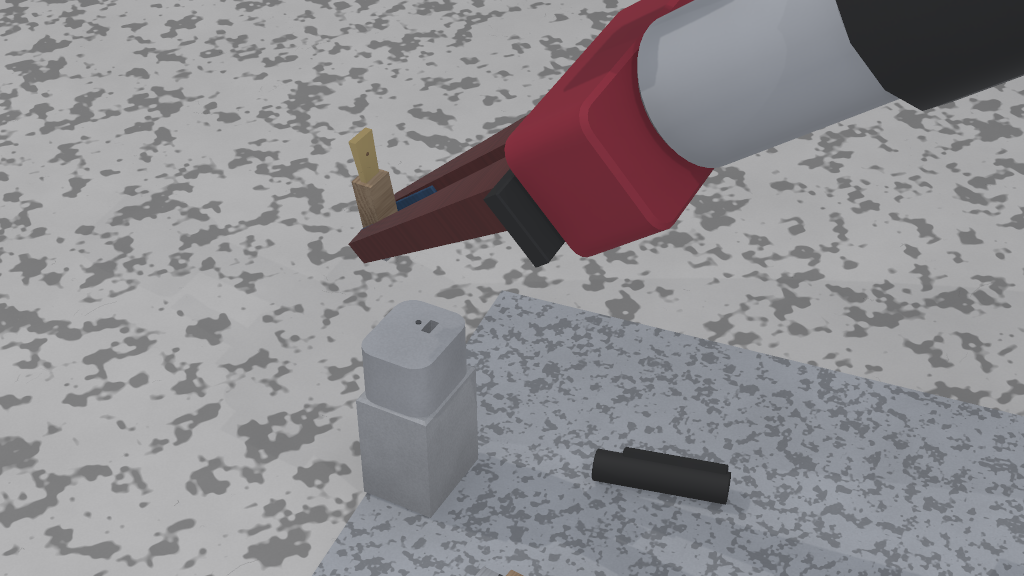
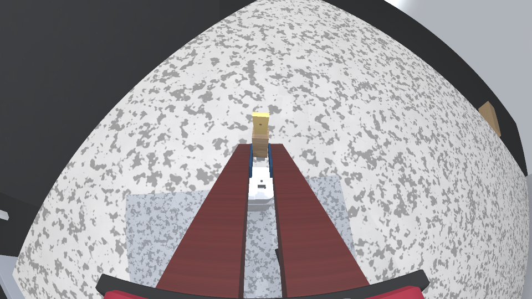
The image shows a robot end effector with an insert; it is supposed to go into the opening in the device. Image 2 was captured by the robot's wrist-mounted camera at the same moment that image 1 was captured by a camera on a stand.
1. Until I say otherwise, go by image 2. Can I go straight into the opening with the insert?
Not yet. Tilt the insert's top 7.2° right and 3.1° towards the camera, pivoting on its leading end. Roll it 6.4° counterclockwise, as seen from its top. Move the insert 7.4 mm right and 10.4 mm towards the camera. Then push it straight in.
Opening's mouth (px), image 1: (430, 326)
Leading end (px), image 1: (389, 255)
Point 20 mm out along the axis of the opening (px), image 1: (427, 279)
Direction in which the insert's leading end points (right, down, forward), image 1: [0.14, 0.76, 0.64]
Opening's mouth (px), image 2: (261, 186)
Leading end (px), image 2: (260, 159)
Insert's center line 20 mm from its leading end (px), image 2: (260, 143)
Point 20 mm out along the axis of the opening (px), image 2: (264, 179)
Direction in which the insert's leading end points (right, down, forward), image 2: [-0.02, 0.50, 0.87]
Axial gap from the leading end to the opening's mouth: 27.6 mm
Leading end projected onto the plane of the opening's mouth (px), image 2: (257, 171)
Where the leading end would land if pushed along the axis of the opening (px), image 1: (393, 321)
